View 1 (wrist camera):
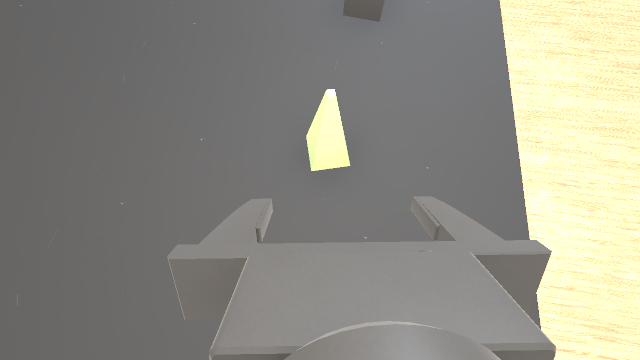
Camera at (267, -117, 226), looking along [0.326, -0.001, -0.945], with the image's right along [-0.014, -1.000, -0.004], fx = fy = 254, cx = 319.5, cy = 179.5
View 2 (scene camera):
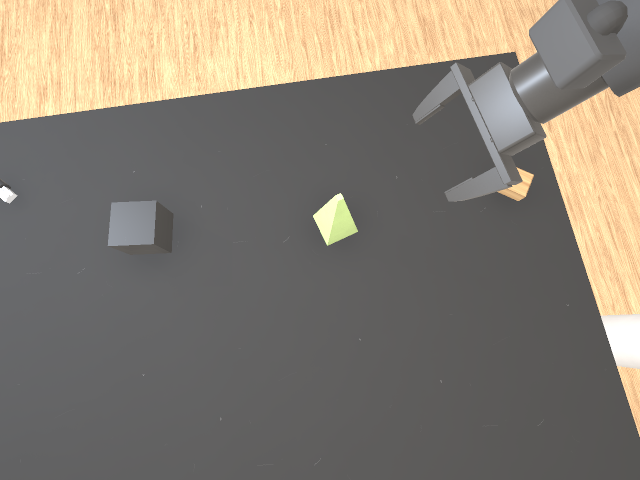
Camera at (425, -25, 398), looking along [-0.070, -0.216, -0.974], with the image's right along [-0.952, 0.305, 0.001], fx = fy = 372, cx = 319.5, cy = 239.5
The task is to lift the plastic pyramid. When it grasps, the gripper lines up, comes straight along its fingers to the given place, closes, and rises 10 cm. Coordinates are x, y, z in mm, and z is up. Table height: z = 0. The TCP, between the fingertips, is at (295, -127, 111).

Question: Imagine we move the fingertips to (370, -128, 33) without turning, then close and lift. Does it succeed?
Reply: Yes

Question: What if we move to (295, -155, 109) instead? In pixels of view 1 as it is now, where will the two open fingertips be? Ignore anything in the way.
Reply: (331, 205) and (467, 203)

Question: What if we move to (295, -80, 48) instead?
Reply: (221, 226) and (313, 225)

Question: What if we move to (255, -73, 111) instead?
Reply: (136, 299) and (291, 297)

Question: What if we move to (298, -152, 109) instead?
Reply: (325, 197) and (459, 196)
